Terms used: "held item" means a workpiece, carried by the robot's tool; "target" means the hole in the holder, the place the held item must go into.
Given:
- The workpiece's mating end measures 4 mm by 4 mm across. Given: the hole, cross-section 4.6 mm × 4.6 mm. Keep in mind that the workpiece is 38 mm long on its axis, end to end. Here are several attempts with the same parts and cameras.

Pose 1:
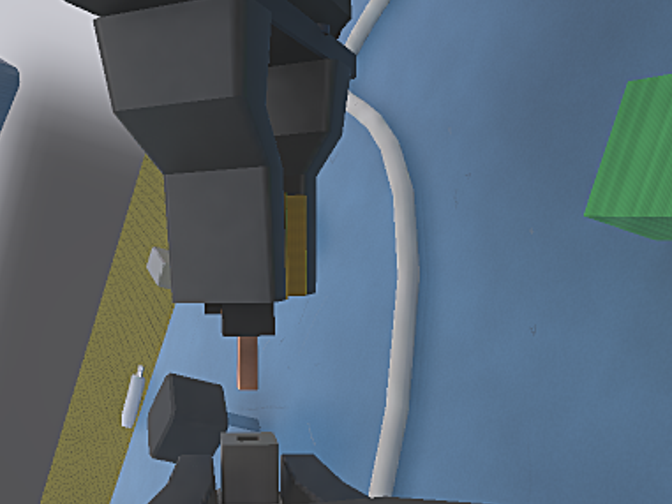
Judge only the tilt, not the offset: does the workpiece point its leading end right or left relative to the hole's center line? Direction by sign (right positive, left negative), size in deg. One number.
0
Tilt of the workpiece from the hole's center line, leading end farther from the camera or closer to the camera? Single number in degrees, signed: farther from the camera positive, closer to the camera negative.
0
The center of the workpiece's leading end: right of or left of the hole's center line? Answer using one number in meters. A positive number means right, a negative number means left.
0.0000
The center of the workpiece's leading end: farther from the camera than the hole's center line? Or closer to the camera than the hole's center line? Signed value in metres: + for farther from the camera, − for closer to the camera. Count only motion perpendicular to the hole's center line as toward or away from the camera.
0.0001
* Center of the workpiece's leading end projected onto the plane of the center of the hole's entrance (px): (248, 438)

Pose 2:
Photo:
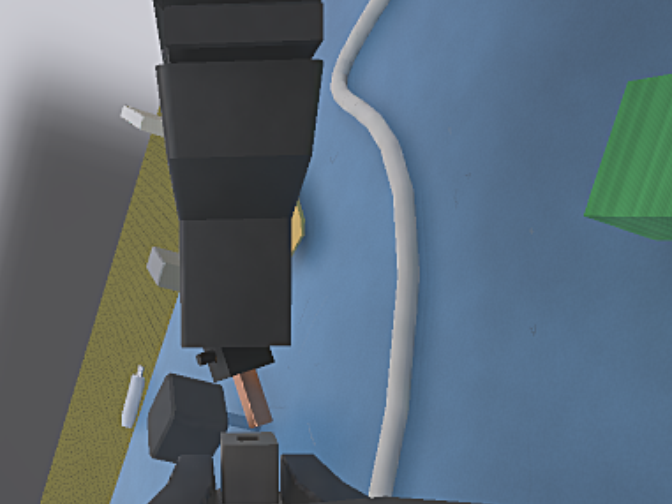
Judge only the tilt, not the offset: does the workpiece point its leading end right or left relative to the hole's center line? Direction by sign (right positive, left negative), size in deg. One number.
18
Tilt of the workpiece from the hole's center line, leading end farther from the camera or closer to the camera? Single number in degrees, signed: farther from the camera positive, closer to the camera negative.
-9
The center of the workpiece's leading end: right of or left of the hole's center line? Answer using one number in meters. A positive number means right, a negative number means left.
0.0027
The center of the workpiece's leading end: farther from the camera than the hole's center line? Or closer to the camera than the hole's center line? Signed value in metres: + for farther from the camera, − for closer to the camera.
0.0003
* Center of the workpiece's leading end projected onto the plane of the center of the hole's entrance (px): (261, 438)

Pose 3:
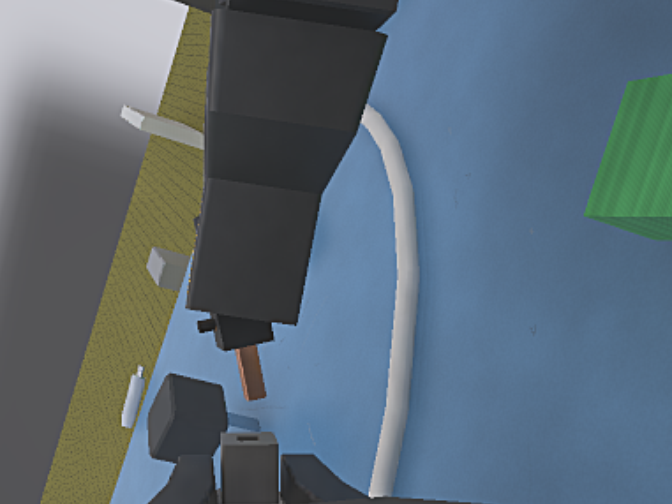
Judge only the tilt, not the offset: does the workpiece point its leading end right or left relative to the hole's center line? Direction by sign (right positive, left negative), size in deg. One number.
11
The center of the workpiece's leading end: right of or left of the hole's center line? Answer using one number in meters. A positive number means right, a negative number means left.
0.0015
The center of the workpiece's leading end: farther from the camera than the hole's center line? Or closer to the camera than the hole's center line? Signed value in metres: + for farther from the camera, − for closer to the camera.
-0.0008
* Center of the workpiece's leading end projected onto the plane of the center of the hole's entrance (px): (255, 439)

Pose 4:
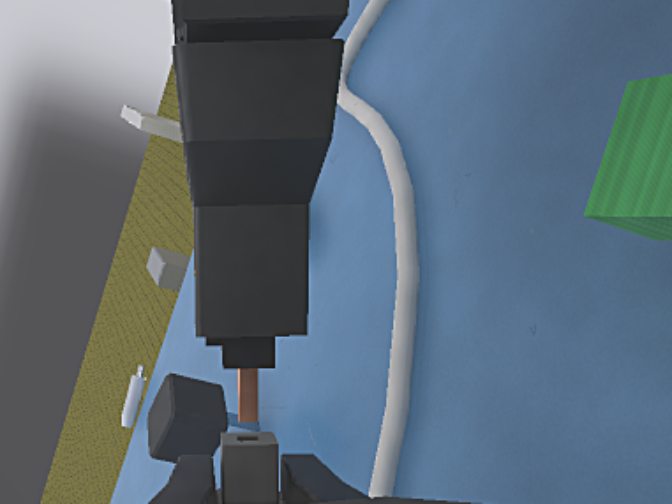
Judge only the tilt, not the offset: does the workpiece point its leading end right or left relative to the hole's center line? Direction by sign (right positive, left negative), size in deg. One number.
0
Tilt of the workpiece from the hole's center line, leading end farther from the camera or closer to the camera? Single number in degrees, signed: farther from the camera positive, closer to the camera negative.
0
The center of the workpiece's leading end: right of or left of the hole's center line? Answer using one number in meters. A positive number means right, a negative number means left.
0.0000
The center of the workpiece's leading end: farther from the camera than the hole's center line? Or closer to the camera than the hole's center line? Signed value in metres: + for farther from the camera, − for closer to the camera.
0.0000
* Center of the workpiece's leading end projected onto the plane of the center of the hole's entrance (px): (248, 438)
